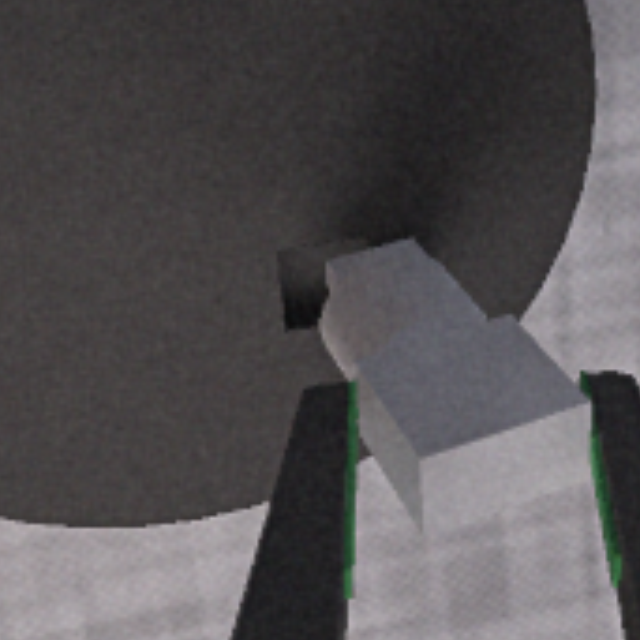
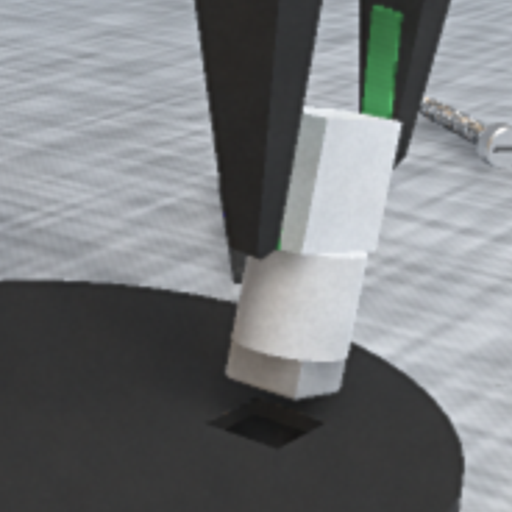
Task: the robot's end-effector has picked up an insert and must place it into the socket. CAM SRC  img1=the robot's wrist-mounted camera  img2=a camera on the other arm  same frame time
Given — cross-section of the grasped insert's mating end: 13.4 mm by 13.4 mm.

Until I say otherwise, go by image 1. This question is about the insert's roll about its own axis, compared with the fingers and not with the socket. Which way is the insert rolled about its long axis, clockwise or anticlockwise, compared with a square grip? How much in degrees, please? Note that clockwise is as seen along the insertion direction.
anticlockwise, 1 deg

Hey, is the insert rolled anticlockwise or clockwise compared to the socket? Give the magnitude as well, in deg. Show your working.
Across its tip, its midline runs from (330, 298) to (410, 276)
Matched to the socket, that would run from (330, 298) to (410, 276)
So it's rolled about 0°
Answer: 0 deg

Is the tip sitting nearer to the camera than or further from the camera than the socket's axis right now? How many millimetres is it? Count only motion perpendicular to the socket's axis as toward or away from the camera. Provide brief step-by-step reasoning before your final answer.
Image 1: tip at (370, 287), socket at (328, 284)
Image 2: tip at (282, 384), socket at (266, 422)
Let g be the gap along the axis, d the offset away from image 1's camera, and s the offset to the right in image 1
s ≈ 5.9 mm
In image 1 it looks 2.0 mm out along the axis: 0.54 g + 0.84 d - 0.02 s = 2.0
In image 2 it looks 6.2 mm out along the axis: 0.91 g - 0.16 d + 0.38 s = 6.2
Solving: g = 4.3 mm, d = -0.2 mm
Answer: nearer, 0.2 mm

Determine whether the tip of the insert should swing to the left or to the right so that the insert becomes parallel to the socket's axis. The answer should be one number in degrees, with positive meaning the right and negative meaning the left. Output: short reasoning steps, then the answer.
Tip at (370, 287)
30 mm back along its center line: (458, 402)
If it were straight, that would be at (410, 413)
The difference has a component of 49.6 px to the right
At about 7.93 px/mm, that's 49.6 / 7.93 = 6.3 mm
Its back end leans asin(6.3 / 30) = 12° that way, so its tip points to the left
Answer: 12
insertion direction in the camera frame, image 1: [-0.21, -0.34, 0.92]
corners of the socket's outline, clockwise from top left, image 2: (205, 422), (255, 397), (326, 421), (277, 448)
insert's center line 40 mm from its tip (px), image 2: (329, 139)
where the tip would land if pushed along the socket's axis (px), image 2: (280, 409)
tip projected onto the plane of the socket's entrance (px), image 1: (366, 271)

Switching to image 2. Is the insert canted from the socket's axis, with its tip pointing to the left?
yes

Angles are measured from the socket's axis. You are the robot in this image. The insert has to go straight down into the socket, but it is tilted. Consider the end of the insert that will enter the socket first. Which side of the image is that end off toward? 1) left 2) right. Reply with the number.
1
